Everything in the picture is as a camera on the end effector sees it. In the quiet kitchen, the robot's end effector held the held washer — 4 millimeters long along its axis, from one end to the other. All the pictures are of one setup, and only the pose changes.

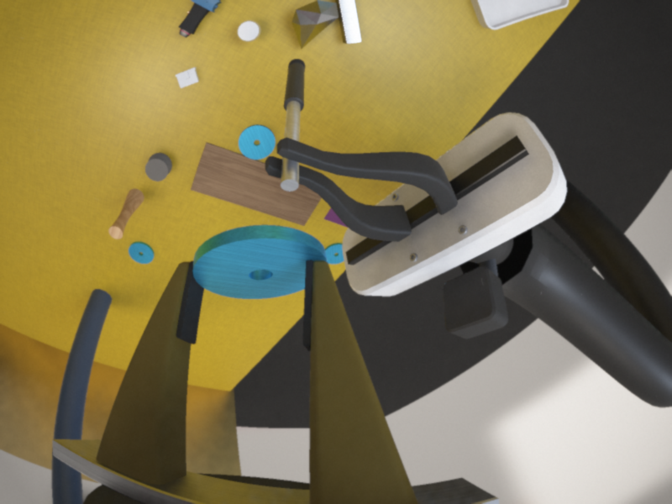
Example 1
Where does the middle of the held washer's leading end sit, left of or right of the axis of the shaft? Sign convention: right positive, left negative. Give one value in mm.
-8.3
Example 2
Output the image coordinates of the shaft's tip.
(289, 185)
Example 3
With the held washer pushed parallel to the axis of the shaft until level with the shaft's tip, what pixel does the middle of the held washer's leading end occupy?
(265, 185)

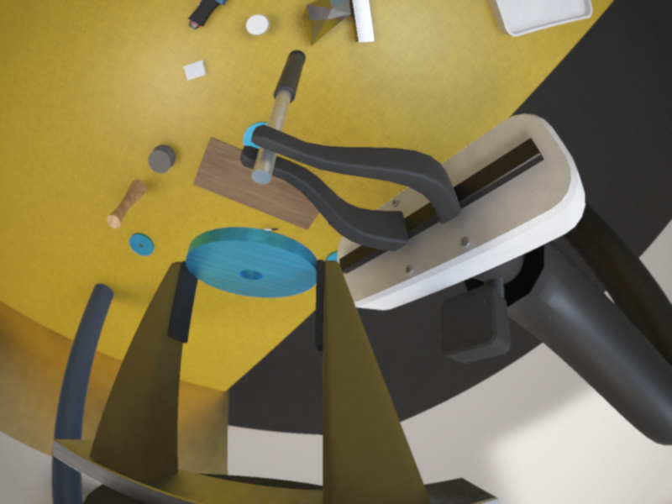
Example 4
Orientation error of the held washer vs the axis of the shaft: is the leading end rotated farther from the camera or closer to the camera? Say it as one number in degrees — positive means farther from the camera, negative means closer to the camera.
-1
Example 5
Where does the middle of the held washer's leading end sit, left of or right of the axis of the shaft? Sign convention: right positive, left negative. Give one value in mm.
+2.7
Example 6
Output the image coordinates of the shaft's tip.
(261, 177)
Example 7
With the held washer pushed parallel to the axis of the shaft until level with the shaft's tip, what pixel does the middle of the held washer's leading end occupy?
(264, 198)

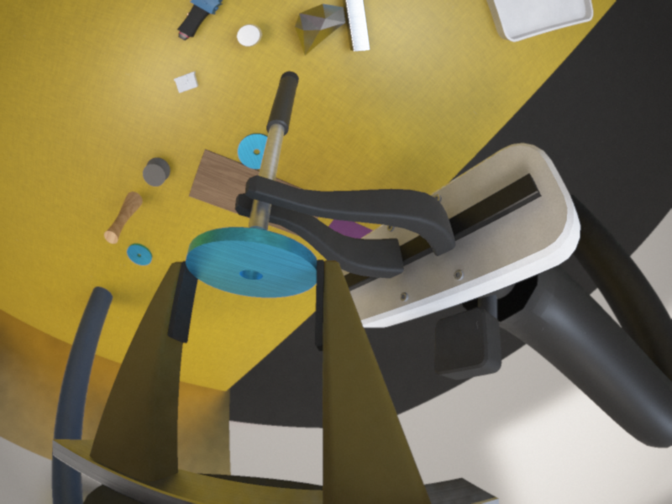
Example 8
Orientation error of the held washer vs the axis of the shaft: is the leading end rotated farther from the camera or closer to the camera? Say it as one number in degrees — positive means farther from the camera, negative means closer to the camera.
0
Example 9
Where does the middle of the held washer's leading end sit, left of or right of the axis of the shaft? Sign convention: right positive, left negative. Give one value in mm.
0.0
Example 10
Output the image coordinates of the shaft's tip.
(257, 231)
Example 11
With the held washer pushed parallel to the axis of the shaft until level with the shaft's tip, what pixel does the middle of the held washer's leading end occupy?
(257, 231)

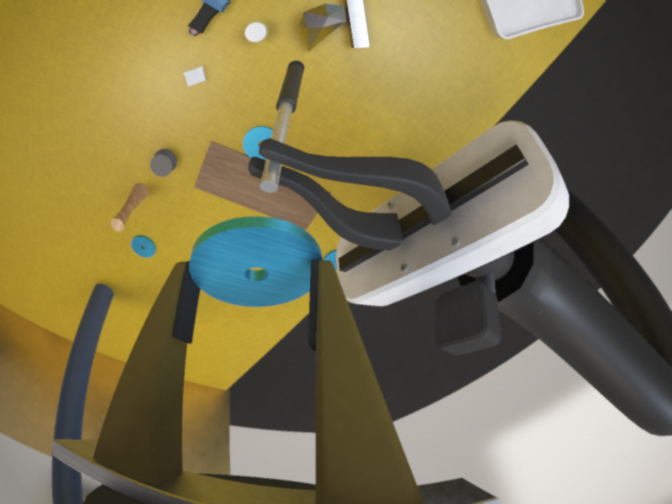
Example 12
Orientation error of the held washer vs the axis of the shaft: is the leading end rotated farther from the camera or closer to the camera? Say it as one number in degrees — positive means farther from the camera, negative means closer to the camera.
+11
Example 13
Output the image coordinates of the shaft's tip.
(268, 186)
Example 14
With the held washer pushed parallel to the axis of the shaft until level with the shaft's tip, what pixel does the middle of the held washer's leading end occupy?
(268, 189)
